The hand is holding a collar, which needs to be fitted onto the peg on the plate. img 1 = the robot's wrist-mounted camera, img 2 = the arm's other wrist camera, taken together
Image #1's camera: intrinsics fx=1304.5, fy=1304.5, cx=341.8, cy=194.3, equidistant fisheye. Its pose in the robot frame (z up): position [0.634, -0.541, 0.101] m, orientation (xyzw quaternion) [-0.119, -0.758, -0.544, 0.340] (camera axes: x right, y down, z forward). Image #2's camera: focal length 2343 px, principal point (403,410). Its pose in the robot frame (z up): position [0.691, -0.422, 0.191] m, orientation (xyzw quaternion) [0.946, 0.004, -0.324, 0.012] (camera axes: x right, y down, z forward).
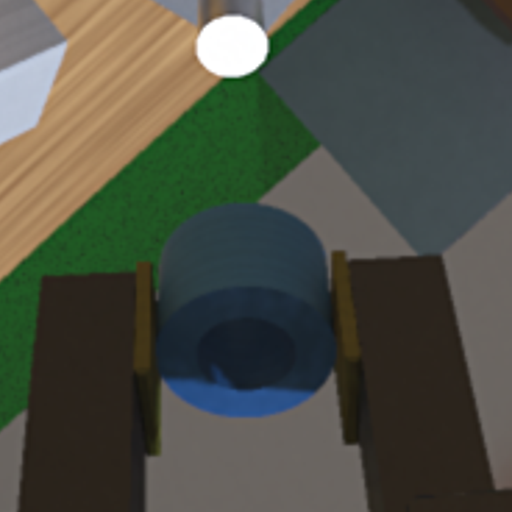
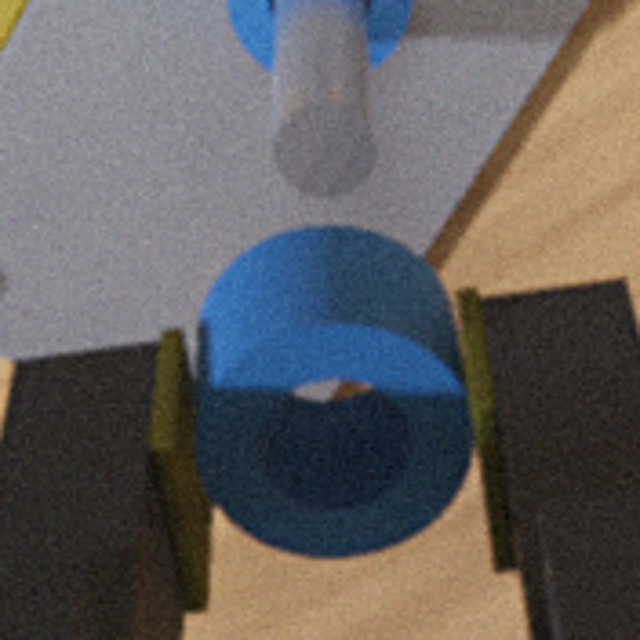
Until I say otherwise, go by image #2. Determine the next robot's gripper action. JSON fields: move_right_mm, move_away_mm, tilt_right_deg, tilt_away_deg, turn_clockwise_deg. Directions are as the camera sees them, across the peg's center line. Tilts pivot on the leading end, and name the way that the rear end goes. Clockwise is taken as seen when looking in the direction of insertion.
{"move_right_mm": 0.3, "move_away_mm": 3.0, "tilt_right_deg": -1, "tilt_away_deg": -2, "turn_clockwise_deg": 0}
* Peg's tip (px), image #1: (232,46)
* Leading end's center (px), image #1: (243,268)
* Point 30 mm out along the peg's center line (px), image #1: (240,208)
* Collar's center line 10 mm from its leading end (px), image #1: (245,337)
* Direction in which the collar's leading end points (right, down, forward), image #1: [-0.08, -0.59, 0.80]
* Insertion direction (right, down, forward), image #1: [-0.09, -0.63, 0.77]
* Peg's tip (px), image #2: (325,150)
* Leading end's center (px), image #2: (327,338)
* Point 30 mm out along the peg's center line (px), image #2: (332,337)
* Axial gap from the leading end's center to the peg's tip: 35.6 mm
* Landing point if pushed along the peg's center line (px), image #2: (319,114)
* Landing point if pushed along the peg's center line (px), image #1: (232,67)

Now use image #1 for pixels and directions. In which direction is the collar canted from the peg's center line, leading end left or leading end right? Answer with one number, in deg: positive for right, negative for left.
1
